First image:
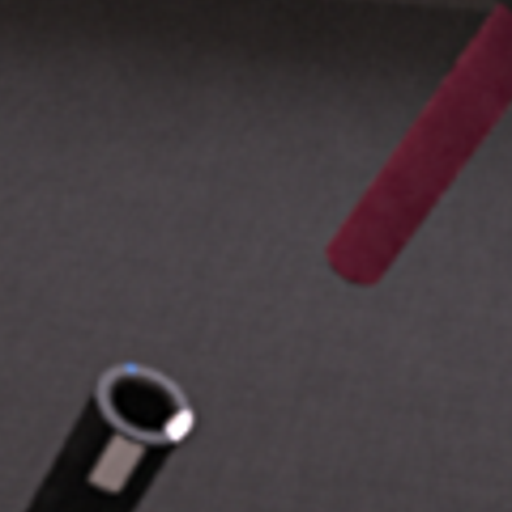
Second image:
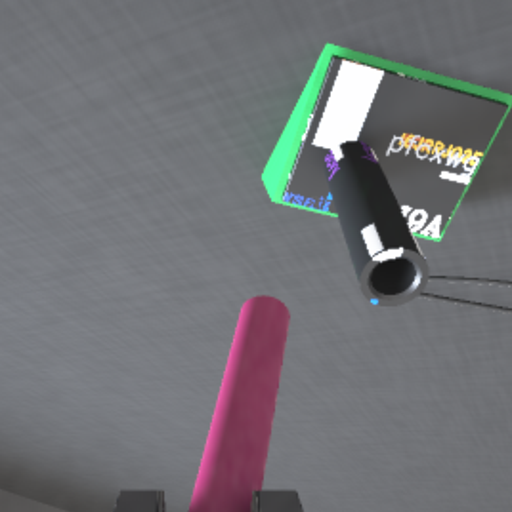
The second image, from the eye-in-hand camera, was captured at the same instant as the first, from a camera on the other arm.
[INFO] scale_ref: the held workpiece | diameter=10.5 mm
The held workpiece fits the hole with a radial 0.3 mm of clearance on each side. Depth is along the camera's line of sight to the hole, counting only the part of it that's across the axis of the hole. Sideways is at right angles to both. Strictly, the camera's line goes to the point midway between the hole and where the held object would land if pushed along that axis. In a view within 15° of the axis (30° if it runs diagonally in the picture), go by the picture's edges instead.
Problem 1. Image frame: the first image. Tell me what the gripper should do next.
Tilt the held workpiece's rear end 2° left and 11° to the near side, pivoting on its tip. Shift the held workpiece 16.8 mm left and 29.4 mm to the near side. Then guide it straight in.
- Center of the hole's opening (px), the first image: (143, 403)
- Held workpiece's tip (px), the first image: (348, 269)
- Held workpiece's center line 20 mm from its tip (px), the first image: (414, 179)
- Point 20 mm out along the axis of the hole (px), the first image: (189, 326)
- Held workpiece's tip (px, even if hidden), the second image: (265, 312)
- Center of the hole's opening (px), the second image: (394, 278)
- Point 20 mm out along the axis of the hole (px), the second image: (413, 327)
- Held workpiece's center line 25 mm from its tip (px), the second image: (249, 391)
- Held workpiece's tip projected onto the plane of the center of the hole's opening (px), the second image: (259, 255)
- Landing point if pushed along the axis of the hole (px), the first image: (289, 357)
